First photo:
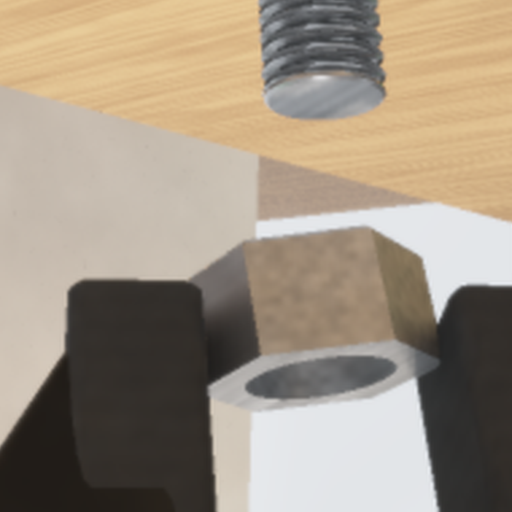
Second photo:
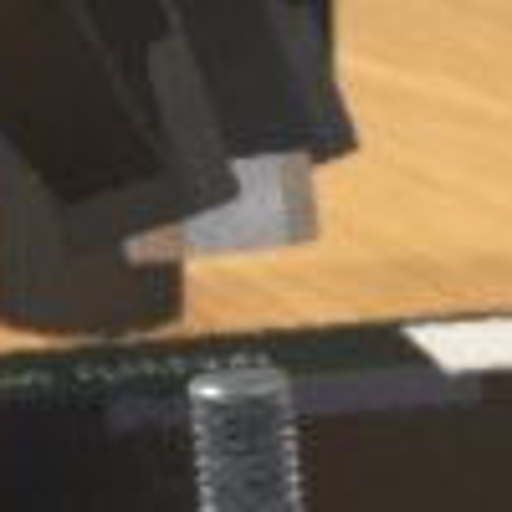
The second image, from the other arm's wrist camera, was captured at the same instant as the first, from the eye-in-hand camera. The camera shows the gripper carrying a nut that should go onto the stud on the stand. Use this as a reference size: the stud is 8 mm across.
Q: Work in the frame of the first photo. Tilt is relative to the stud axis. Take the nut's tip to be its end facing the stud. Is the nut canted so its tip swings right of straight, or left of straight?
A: Left
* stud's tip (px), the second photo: [238, 379]
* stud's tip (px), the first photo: [325, 100]
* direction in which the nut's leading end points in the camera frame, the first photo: [-0.10, -0.85, 0.51]
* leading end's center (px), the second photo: [224, 251]
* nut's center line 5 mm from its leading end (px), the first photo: [315, 348]
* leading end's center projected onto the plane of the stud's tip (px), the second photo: [238, 386]
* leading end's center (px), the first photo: [299, 266]
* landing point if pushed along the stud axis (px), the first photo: [289, 106]

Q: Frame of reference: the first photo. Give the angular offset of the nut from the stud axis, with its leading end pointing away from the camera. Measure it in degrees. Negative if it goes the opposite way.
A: 3
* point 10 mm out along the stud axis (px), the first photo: [336, 255]
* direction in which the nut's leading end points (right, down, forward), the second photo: [0.12, 0.99, -0.04]
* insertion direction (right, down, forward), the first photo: [0.01, -0.89, 0.45]
